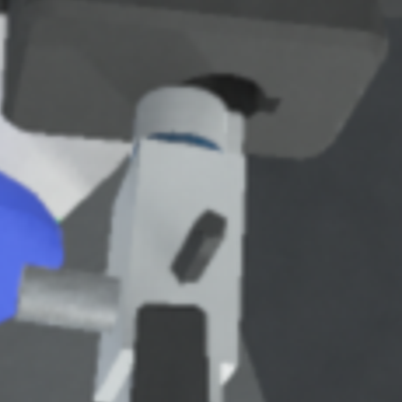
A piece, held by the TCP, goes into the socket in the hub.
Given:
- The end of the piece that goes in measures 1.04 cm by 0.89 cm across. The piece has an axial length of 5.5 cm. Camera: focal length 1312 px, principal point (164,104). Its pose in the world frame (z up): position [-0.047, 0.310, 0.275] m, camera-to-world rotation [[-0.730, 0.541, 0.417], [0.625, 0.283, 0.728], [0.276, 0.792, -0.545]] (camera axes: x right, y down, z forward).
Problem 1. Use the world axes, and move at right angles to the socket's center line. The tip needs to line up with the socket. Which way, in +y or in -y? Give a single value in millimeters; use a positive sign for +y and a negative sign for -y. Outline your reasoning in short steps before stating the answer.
Move right ≈ 3.5 mm, along [-0.76, 0.59, 0.26]
Move away from the camera ≈ -0.9 mm, along [0.61, 0.79, -0.02]
y: 3.5 × 0.59 + -0.9 × 0.79 = 1.4 mm
Final answer: 1.4
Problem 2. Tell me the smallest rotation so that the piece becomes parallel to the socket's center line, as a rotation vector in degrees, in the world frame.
[-3, -4, 0]
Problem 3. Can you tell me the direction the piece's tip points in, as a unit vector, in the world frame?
[-0.29, 0.19, -0.94]
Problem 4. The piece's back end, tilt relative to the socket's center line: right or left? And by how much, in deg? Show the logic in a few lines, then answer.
Tip at (182,110)
10 mm back along its center line: (175,200)
If it were straight, that would be at (184,200)
The difference has a component of 9.2 px left
At about 10.63 px/mm, that's 9.2 / 10.63 = 0.9 mm
Its back end leans asin(0.9 / 10) = 5° that way, so its tip points right
Final answer: Left, 5 degrees
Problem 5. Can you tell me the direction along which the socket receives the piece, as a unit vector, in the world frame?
[-0.22, 0.14, -0.97]
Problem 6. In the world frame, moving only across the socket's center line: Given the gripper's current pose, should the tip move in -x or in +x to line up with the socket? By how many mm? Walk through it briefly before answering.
Move right ≈ 3.5 mm, along [-0.76, 0.59, 0.26]
Move away from the camera ≈ -0.9 mm, along [0.61, 0.79, -0.02]
x: 3.5 × -0.76 + -0.9 × 0.61 = -3.2 mm
Final answer: -x, 3.2 mm
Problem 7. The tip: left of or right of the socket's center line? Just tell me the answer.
Left
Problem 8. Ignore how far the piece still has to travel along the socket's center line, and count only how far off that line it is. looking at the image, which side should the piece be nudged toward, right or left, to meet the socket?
right
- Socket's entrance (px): (217,100)
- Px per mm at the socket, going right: 10.2
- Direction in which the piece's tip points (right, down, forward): [0.07, -0.85, 0.53]
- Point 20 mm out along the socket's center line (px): (226,288)
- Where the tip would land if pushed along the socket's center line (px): (181,106)
